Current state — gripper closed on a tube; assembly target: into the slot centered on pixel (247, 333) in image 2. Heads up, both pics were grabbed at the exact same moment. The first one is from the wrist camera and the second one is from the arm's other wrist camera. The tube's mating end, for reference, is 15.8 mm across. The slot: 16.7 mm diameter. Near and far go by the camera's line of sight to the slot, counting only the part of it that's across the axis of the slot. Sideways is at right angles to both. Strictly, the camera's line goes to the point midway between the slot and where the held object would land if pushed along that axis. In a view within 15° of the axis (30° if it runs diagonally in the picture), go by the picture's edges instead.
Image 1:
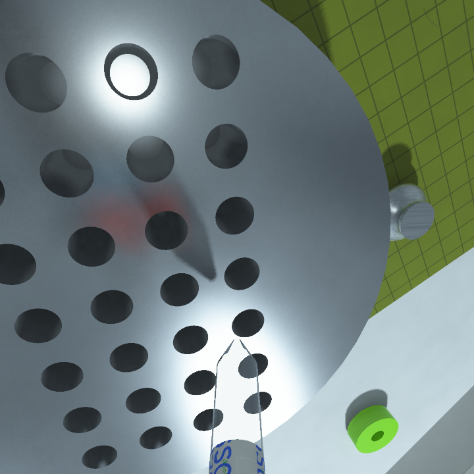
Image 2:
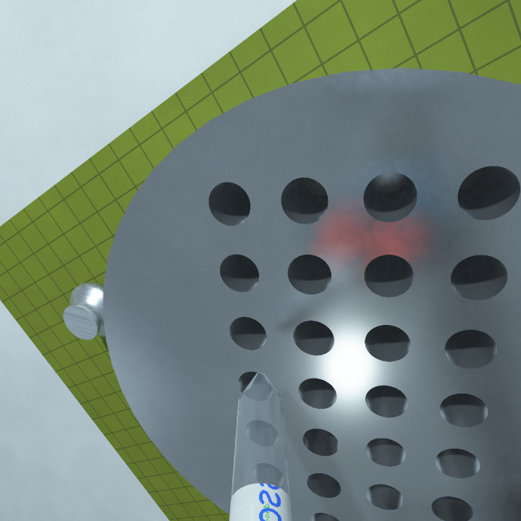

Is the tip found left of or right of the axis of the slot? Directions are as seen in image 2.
right
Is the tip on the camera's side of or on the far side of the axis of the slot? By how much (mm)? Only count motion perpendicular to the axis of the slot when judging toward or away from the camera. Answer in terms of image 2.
far side, 1.6 mm
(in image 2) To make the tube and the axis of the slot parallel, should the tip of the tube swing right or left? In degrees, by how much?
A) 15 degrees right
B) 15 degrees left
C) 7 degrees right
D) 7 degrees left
A
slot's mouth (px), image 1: (248, 323)
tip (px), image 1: (236, 341)
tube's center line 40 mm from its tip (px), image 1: (236, 428)
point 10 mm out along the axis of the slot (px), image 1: (255, 336)
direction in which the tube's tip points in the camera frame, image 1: [0.00, -0.40, 0.91]
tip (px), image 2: (260, 376)
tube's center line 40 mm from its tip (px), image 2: (260, 471)
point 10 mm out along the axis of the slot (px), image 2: (240, 347)
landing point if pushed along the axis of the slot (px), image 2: (272, 349)
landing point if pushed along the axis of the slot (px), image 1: (226, 317)
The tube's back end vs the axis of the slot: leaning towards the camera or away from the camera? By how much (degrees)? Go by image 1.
towards, 6 degrees
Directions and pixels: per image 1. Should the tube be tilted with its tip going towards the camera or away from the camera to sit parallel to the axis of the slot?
towards
